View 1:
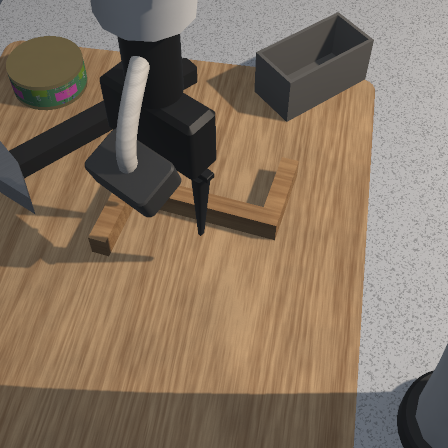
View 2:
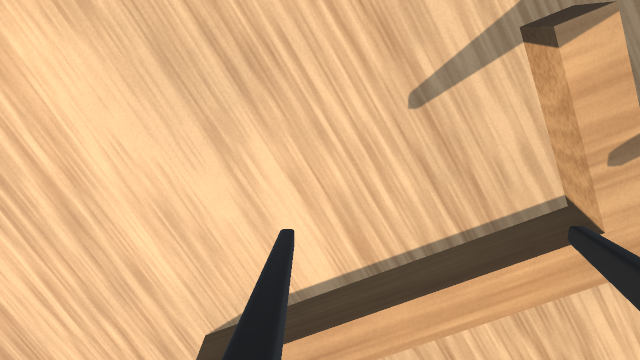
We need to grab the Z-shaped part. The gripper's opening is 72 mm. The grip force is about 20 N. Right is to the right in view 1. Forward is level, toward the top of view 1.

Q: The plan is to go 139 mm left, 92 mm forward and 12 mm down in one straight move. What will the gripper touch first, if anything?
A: Nothing
